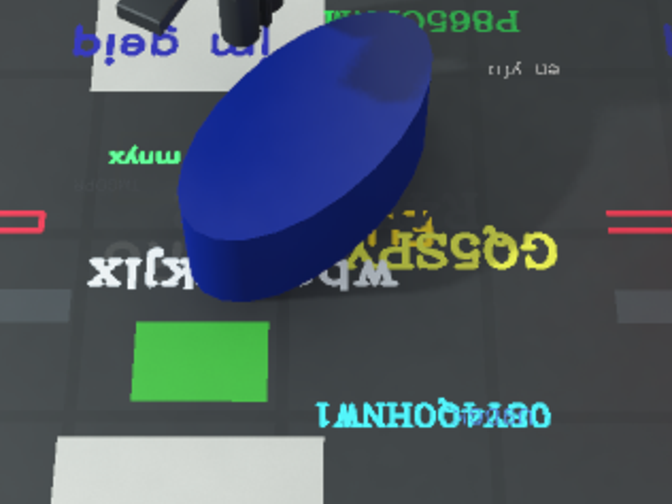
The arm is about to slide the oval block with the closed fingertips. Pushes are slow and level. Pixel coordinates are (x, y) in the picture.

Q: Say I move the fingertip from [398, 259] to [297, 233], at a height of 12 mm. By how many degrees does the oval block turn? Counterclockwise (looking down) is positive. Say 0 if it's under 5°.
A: -22

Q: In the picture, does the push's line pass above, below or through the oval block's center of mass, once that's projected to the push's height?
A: Below it
